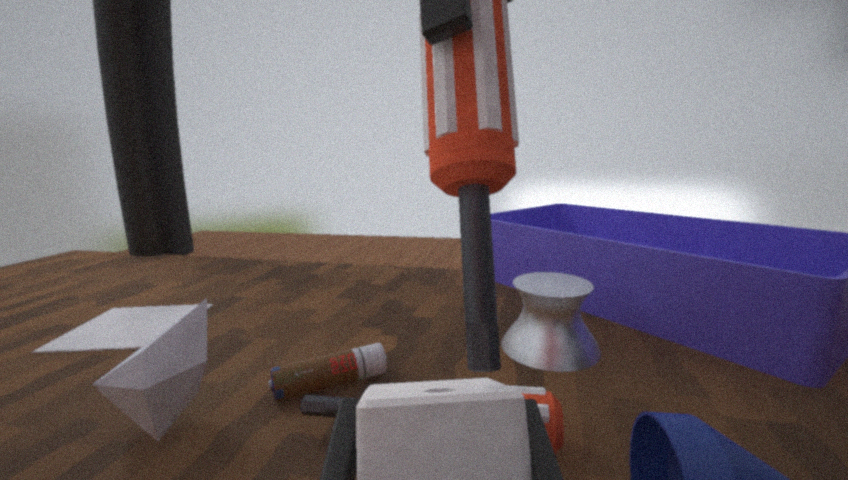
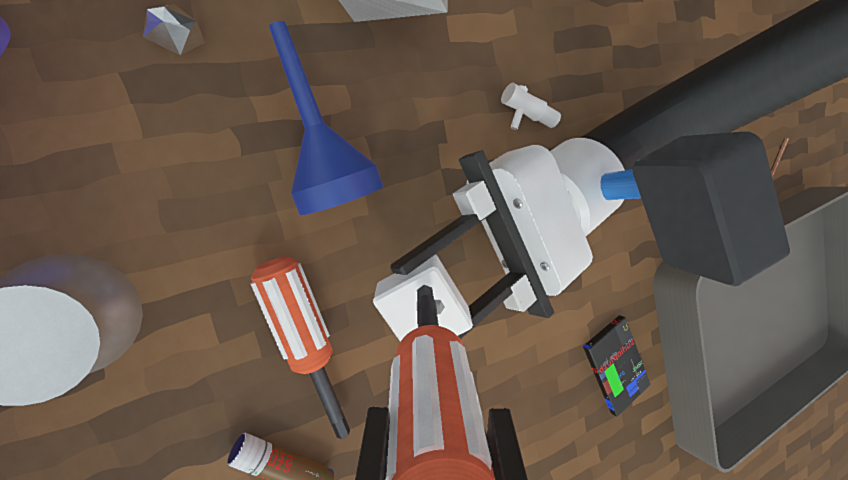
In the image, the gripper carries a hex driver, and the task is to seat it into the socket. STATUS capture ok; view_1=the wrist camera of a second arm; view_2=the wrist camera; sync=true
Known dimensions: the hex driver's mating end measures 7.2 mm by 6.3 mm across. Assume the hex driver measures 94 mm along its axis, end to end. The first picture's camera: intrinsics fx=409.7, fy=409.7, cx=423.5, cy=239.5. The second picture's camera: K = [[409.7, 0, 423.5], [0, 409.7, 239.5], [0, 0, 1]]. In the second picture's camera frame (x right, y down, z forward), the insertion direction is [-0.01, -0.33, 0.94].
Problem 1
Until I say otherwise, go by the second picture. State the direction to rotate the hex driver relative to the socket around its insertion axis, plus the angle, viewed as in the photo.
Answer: counterclockwise, 22°
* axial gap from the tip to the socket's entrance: 3.5 mm
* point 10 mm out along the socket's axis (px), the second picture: (436, 319)

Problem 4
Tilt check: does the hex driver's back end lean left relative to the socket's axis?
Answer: no

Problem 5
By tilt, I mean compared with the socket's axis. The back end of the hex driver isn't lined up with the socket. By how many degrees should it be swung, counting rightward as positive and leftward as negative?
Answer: -2°
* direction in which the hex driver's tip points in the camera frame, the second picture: [-0.03, -0.30, 0.95]
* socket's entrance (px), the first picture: (440, 390)
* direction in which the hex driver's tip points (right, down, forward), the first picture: [0.03, 0.98, -0.20]

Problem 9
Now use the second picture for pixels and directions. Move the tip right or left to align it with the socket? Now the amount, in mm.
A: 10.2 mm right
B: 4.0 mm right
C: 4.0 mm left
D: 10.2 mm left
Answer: B
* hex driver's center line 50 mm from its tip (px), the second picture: (431, 368)
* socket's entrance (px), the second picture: (435, 307)
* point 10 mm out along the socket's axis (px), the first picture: (437, 341)
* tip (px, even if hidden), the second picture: (425, 292)

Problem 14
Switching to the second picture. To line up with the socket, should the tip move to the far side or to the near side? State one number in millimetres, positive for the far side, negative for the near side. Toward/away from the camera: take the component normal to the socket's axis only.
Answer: 8.8

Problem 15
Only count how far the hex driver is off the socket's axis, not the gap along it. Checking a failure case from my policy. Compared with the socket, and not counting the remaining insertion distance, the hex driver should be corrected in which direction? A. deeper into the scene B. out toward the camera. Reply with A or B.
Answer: A
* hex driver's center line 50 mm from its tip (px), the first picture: (471, 152)
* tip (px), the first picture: (484, 370)
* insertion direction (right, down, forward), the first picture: [0.05, 0.97, -0.24]

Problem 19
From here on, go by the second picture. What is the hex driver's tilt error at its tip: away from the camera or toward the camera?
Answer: The tip is off by 2° away from the camera.

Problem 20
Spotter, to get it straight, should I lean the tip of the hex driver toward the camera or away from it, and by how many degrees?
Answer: Toward the camera, 2°
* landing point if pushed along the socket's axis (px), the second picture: (425, 288)
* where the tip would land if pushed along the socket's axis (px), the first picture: (485, 387)

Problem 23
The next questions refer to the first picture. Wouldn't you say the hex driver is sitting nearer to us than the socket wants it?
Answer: No

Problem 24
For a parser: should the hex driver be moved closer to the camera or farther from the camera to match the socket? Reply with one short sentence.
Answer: It should be moved closer to the camera.

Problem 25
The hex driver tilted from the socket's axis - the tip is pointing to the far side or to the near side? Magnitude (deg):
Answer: far side, 2°
